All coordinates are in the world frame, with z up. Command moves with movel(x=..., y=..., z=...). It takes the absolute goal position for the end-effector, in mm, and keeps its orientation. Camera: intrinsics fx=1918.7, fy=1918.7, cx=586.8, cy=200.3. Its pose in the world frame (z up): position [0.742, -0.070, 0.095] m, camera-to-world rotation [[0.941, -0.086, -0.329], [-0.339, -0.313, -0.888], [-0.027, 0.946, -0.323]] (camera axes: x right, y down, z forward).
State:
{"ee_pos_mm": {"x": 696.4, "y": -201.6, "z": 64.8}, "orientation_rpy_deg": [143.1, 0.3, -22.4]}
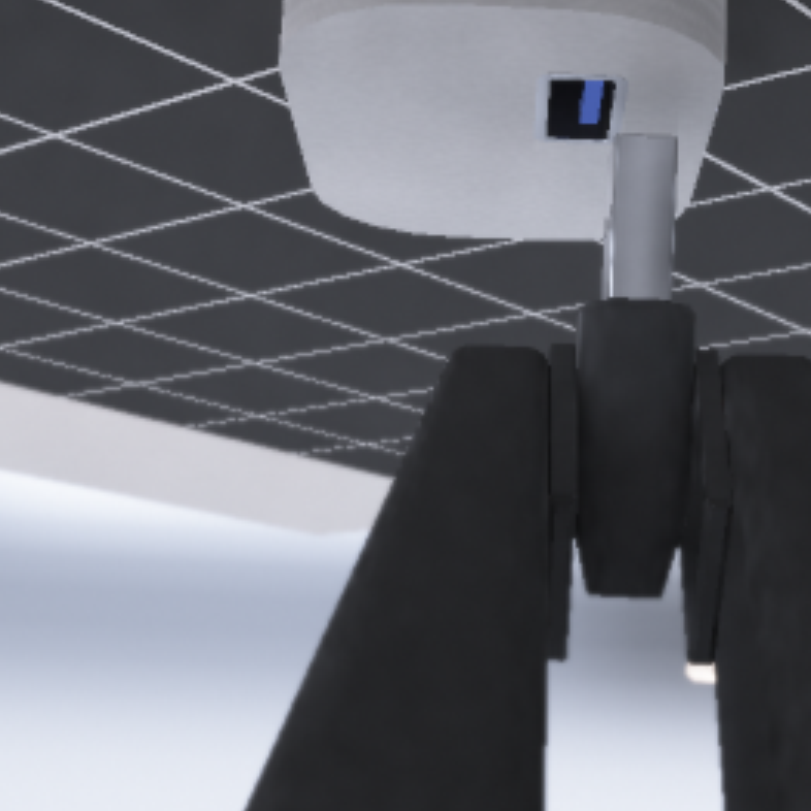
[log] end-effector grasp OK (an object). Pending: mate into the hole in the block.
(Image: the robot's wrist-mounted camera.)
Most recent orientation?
[143.1, 0.3, -22.4]

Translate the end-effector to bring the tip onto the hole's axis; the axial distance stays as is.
movel(x=691.1, y=-202.3, z=64.8)
